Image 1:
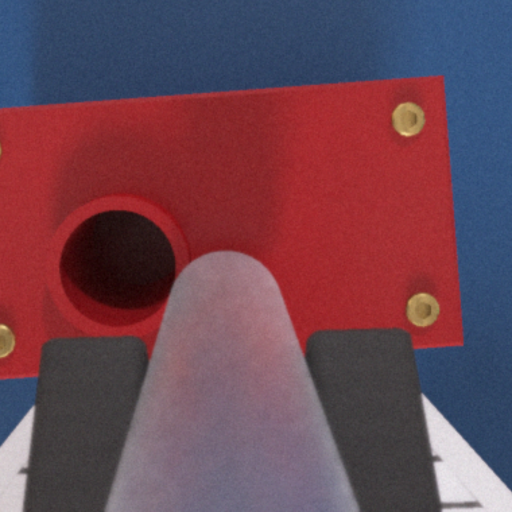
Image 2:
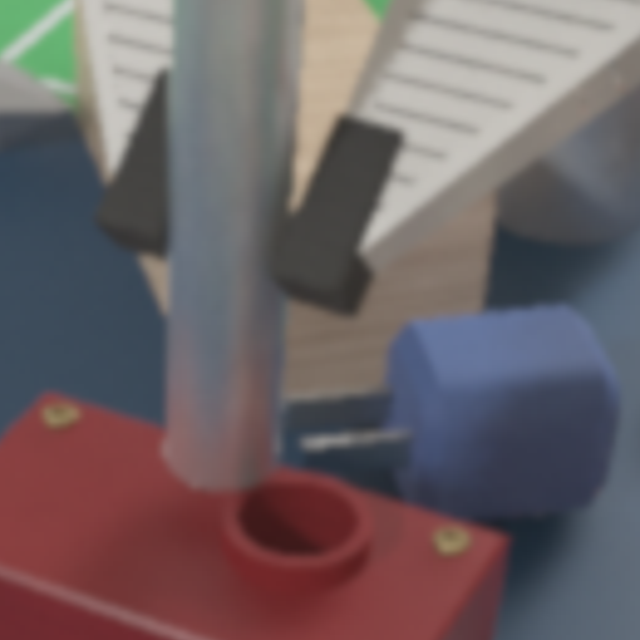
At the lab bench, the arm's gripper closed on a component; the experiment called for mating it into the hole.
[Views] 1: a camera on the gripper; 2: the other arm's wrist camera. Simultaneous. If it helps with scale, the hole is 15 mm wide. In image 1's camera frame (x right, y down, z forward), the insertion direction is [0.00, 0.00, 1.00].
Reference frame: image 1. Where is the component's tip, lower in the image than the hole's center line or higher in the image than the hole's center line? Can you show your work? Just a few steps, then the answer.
Tip at [225, 306], hole at [117, 268]
Gap along the axis ≈ 0.1 mm
Pushed straight in, it lands at [225, 306]
Its miss has a component of 37.8 px toward the bottom of the picture
Scale that way ≈ 7.8 px/mm
Offset = 37.8 / 7.8 = 4.8 mm
Answer: Lower

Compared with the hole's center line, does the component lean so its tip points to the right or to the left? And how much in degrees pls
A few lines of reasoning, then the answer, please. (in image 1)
Tip at [225, 306]
50 mm back along its center line: [229, 456]
If it were straight, that would be at [229, 456]
The difference has a component of 0.0 px to the left
At about 14.32 px/mm, that's 0.0 / 14.32 = 0.0 mm
Its tail end leans asin(0.0 / 50) = 0° that way
Answer: 0°
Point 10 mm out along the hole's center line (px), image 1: [107, 282]
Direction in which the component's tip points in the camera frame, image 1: [0.00, 0.00, 1.00]
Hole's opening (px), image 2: [297, 518]
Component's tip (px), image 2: [222, 461]
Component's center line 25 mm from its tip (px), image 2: [228, 297]
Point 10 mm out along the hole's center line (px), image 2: [302, 454]
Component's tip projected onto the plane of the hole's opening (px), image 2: [222, 462]

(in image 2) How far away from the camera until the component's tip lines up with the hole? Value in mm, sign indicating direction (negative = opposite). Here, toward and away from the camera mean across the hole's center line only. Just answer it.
-10.9

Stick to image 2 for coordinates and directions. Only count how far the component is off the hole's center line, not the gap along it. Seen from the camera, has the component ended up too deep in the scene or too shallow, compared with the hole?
Too deep
